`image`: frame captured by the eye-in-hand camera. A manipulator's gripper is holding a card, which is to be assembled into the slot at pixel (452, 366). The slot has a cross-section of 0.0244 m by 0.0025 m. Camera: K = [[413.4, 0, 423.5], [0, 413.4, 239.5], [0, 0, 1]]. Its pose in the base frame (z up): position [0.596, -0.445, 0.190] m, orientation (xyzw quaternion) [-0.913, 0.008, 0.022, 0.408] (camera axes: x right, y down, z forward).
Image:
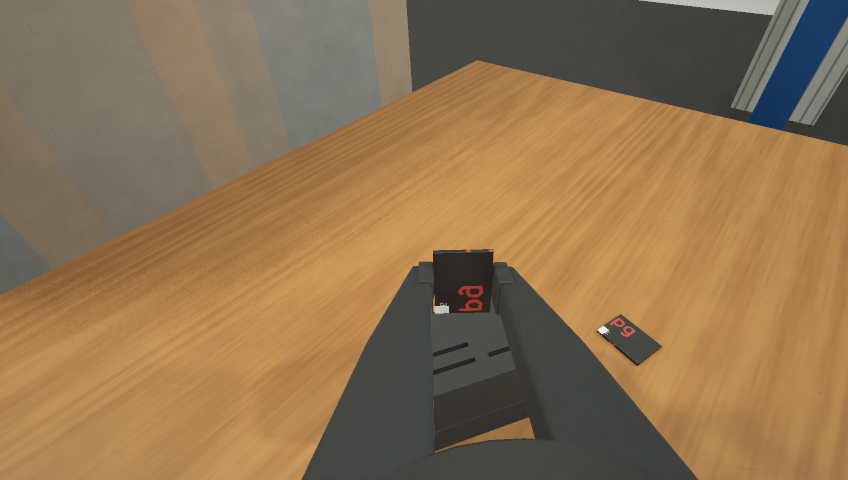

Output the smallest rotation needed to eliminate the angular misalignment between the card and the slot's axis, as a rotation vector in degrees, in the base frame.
[10, 0, 0]

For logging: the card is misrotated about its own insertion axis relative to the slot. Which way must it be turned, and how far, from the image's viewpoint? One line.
counterclockwise 19 degrees

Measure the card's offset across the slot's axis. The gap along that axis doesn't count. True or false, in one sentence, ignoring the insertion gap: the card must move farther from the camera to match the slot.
False, it must not move farther from the camera.

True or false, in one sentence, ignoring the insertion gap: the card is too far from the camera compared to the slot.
True, it is too far from the camera.

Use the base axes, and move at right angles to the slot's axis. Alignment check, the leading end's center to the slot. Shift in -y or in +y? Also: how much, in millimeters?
6 mm -y

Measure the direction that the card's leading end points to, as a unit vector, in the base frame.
[-0.01, -0.17, -0.99]

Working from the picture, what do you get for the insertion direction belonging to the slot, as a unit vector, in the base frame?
[0.00, 0.00, -1.00]

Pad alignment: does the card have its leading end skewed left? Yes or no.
No

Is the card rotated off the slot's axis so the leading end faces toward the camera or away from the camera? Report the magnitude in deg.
10° toward

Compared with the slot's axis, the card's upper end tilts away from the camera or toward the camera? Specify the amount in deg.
10° away

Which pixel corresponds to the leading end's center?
(462, 311)

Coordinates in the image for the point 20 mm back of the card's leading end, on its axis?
(462, 275)

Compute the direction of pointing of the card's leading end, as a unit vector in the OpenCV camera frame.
[0.04, 0.85, 0.53]

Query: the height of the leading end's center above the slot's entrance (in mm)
34

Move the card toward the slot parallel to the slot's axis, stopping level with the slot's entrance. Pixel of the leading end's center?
(461, 355)

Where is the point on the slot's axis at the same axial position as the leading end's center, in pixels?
(452, 323)

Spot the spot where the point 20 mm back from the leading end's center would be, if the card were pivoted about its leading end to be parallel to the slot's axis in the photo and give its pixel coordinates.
(463, 280)
